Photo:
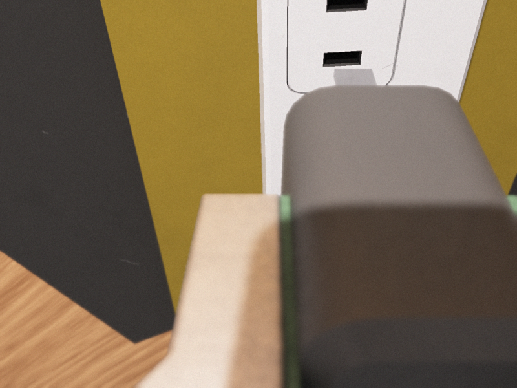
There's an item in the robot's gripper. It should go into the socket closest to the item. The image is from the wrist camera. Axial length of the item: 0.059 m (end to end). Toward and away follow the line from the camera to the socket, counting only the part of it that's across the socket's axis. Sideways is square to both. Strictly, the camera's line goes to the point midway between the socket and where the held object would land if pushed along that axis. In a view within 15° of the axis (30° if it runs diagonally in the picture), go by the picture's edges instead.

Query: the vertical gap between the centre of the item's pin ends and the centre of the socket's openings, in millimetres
25
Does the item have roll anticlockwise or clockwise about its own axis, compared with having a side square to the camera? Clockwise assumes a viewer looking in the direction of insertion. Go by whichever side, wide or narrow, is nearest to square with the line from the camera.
Clockwise
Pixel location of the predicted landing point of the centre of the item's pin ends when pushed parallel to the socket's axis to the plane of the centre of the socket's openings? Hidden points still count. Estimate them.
[327, 33]
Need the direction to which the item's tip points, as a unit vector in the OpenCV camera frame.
[0.00, -0.67, 0.74]
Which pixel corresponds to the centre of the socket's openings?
[344, 32]
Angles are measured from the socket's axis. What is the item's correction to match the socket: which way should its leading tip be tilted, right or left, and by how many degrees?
Left, 2 degrees
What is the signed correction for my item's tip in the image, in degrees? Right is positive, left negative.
-2°
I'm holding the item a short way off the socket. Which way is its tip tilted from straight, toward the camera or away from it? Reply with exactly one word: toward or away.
away
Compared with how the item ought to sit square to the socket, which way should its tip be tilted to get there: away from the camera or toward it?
Toward it
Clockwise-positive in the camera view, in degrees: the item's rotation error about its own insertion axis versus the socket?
2°
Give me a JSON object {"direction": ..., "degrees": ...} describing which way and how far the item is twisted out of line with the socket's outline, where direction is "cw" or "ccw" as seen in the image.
{"direction": "cw", "degrees": 2}
